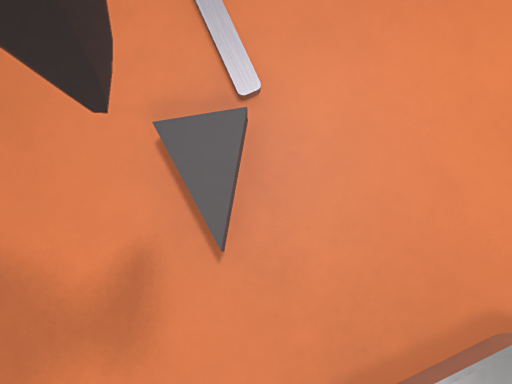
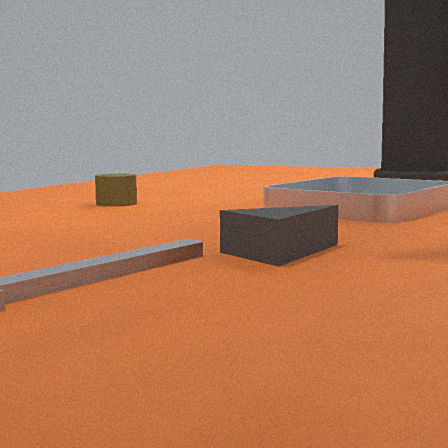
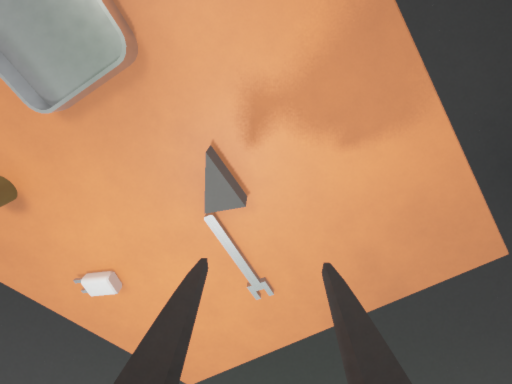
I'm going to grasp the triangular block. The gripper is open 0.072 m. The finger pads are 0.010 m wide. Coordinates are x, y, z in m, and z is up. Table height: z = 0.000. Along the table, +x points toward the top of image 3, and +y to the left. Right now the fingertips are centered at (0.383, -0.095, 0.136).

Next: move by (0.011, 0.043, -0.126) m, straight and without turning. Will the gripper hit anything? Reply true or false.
false

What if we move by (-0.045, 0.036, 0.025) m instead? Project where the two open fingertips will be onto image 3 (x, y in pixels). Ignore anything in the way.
(149, 343) and (263, 348)

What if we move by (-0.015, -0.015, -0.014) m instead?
(234, 265) and (336, 268)

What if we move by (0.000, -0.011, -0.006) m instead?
(225, 256) and (337, 260)

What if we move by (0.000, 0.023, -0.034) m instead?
(186, 229) and (281, 232)
